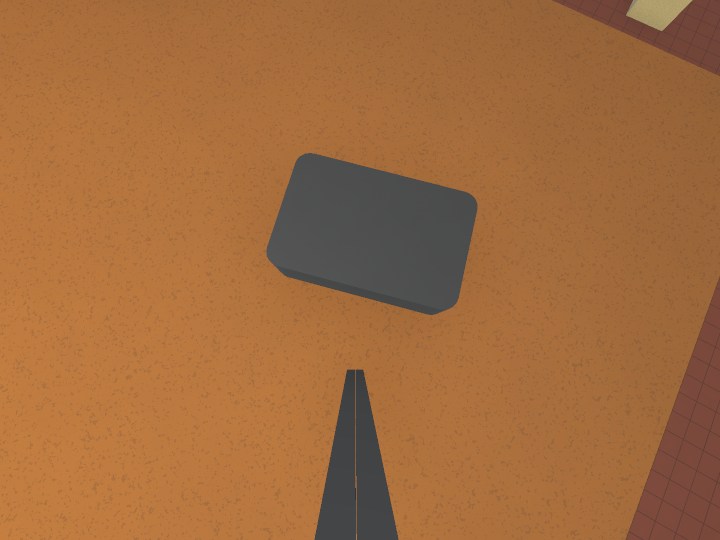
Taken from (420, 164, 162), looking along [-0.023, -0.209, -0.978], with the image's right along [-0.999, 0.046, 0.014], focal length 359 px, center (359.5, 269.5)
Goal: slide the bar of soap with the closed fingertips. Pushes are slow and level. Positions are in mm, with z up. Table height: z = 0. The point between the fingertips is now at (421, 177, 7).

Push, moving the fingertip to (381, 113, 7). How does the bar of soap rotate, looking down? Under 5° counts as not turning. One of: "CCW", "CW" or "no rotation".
CCW
